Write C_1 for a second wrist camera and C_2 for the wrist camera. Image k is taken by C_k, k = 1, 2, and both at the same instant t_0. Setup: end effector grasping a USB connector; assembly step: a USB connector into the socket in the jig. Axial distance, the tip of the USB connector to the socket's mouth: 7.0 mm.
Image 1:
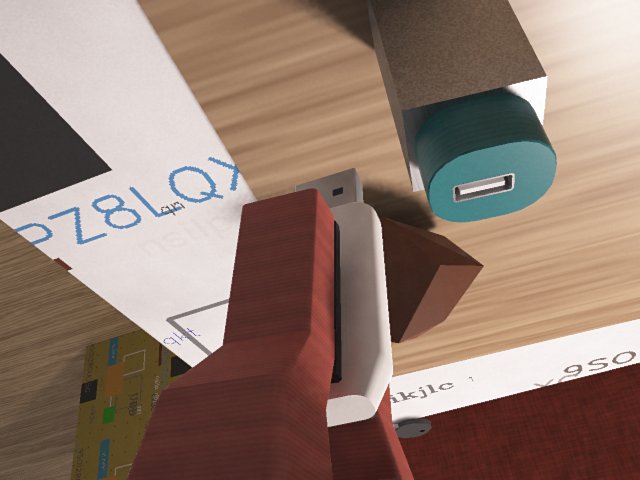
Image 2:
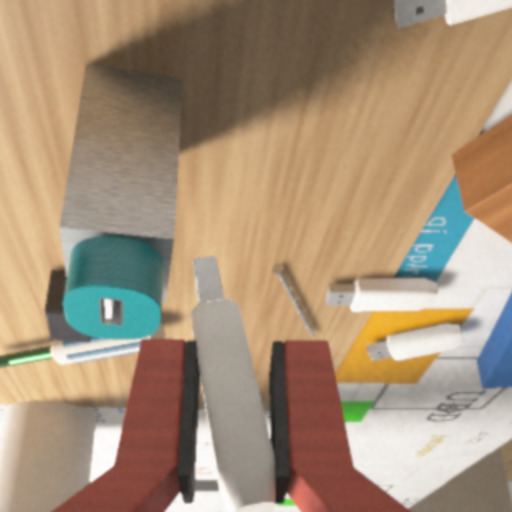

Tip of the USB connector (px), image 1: (328, 184)
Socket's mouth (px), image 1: (483, 187)
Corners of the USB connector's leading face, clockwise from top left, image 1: (294, 185), (354, 166), (362, 184), (303, 202)
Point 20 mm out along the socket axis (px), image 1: (510, 263)
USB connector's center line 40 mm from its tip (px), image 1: (328, 361)
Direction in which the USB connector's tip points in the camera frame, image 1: [0.01, -0.70, 0.72]
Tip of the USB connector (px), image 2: (205, 275)
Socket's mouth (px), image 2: (111, 312)
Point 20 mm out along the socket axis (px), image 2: (103, 386)
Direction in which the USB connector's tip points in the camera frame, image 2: [-0.19, -0.85, 0.49]
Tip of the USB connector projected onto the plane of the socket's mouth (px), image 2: (206, 246)
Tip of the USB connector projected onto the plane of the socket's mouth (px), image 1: (324, 158)

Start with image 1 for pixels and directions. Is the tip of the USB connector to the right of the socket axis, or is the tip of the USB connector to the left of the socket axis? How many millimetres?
Left, 29.4 mm

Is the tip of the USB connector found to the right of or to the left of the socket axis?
Left

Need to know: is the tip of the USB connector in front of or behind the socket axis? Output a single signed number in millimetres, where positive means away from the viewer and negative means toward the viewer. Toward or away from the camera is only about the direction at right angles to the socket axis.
-22.0

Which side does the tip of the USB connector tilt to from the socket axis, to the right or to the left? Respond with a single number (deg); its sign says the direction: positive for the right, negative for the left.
5

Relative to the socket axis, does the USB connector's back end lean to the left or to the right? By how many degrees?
Left, 5 deg

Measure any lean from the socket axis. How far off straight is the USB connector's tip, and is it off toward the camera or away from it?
10°, away from the camera

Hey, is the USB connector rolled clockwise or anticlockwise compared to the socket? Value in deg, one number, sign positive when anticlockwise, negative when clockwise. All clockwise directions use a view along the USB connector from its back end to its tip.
10

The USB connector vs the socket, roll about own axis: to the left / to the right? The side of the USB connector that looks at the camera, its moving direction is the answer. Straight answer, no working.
Left

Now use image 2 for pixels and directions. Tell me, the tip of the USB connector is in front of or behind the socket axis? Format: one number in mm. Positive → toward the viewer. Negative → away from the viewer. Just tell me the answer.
30.7

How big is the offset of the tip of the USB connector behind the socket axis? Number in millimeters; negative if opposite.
-30.7
